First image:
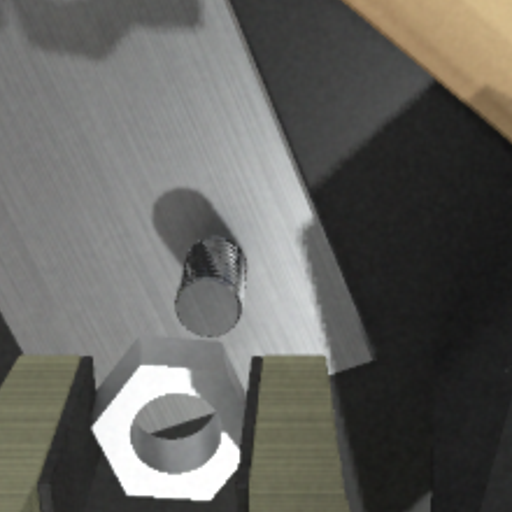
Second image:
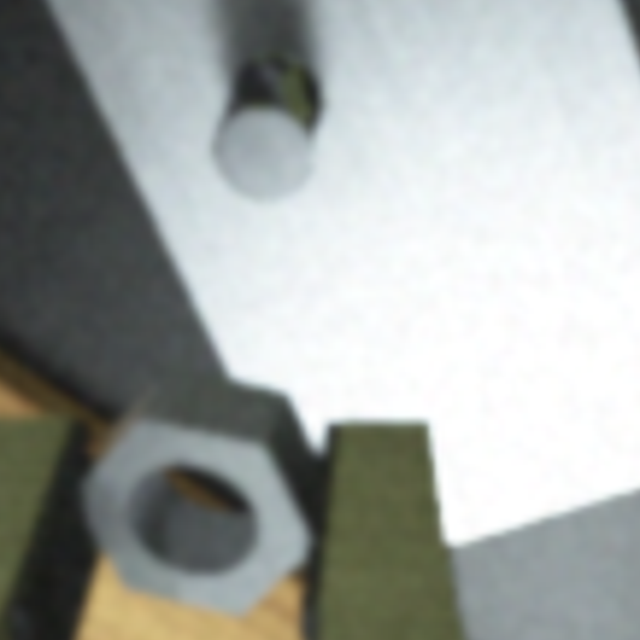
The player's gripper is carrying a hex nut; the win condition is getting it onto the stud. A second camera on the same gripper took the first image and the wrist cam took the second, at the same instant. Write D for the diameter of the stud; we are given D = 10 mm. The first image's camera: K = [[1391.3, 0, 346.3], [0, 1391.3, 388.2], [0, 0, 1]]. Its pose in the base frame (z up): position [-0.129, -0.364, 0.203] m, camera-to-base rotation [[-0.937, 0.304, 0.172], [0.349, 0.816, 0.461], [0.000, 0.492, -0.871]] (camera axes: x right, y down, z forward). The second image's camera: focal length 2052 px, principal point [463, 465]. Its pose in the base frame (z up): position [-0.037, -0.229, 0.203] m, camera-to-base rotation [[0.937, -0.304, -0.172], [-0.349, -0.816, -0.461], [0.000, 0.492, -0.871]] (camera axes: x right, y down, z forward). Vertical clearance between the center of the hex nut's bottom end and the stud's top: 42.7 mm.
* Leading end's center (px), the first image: [173, 400]
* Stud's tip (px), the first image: [208, 308]
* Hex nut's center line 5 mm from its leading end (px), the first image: [175, 419]
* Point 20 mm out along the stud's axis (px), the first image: [195, 375]
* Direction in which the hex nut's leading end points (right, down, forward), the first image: [-0.15, -0.43, 0.89]
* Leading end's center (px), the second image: [221, 460]
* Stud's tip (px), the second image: [264, 154]
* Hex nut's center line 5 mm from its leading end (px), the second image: [205, 495]
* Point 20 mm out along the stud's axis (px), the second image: [244, 238]
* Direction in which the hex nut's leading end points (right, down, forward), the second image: [0.15, -0.54, 0.83]
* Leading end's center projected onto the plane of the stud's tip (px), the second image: [267, 244]
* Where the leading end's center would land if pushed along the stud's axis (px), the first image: [205, 250]

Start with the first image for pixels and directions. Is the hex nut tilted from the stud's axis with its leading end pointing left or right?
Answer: Left

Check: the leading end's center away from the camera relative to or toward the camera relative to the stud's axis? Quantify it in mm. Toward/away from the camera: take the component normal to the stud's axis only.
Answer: 9.0 mm toward

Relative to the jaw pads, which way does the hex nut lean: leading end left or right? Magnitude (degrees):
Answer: 9° left

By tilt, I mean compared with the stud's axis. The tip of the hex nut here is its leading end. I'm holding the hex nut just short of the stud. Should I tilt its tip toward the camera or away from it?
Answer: Toward the camera.

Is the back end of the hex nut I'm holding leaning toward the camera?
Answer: Yes.
